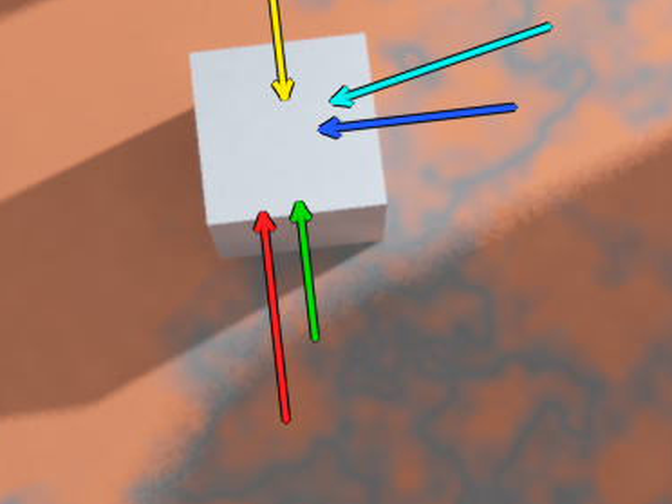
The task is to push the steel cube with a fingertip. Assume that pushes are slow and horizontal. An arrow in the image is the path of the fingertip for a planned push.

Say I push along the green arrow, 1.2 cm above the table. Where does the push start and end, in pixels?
From (315, 338) to (299, 204)

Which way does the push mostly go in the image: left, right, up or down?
up

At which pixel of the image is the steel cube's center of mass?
(290, 150)

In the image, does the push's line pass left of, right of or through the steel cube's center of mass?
Through it

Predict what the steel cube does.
It slides along with almost no turn.
